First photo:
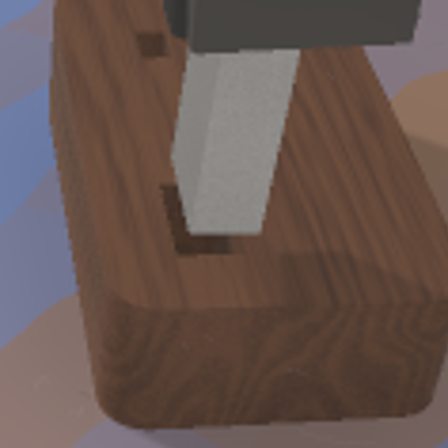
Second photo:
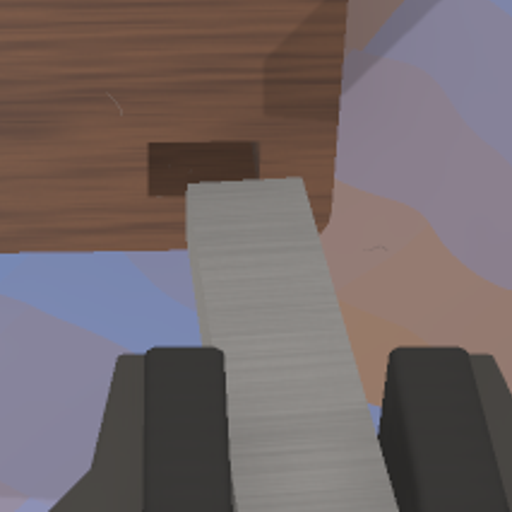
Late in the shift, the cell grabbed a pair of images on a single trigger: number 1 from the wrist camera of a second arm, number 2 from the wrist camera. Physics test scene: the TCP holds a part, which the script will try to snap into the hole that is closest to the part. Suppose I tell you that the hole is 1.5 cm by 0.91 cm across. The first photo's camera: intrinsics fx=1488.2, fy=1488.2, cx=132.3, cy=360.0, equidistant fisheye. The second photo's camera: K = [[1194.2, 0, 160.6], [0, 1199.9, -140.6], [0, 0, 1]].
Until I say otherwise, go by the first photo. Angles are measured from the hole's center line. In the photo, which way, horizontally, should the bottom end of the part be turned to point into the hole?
Right
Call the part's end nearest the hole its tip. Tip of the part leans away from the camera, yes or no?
Yes
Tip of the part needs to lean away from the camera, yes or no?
No
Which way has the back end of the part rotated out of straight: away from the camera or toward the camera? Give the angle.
Toward the camera, 3°
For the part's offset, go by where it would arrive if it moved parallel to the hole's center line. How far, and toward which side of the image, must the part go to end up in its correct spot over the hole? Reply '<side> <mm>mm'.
left 1mm
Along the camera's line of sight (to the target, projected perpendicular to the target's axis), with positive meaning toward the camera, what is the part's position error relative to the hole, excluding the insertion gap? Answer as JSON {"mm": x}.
{"mm": 5}
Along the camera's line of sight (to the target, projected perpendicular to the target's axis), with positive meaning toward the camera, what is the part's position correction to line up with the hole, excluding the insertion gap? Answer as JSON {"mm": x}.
{"mm": -5}
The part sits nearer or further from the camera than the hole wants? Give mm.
Nearer, 5 mm.
